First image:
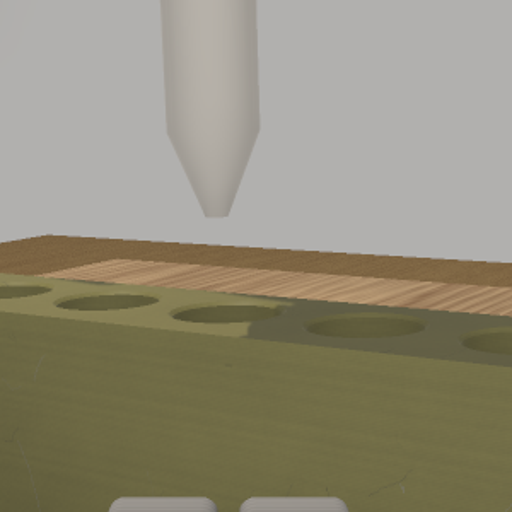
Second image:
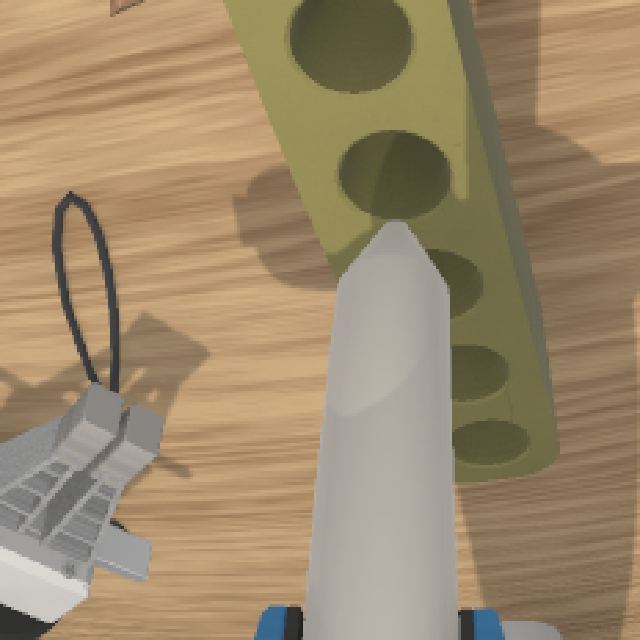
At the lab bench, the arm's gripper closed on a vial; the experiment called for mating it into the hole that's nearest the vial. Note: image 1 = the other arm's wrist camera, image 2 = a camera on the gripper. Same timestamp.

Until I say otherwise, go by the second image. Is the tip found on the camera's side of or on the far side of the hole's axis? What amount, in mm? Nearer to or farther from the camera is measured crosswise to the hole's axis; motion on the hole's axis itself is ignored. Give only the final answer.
Camera's side, 3.2 mm
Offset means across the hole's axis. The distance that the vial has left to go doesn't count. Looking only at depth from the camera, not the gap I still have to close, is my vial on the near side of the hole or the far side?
It's on the near side.
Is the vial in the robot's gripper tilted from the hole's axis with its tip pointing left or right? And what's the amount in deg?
0°
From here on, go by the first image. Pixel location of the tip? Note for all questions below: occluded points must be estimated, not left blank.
(216, 216)
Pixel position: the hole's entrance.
(227, 311)
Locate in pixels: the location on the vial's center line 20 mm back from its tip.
(212, 109)
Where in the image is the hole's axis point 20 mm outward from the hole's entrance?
(223, 207)
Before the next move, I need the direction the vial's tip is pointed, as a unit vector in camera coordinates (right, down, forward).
[0.04, 0.96, 0.26]
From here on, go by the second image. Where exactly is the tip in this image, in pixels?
(395, 229)
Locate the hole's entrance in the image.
(395, 179)
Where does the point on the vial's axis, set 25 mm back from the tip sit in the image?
(390, 338)
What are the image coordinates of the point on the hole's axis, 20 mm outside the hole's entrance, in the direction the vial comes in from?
(390, 250)
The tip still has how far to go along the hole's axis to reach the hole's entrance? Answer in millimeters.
18.1 mm
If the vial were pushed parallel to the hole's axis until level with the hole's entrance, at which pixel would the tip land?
(399, 166)
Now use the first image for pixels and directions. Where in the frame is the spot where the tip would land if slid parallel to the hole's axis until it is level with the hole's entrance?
(220, 309)
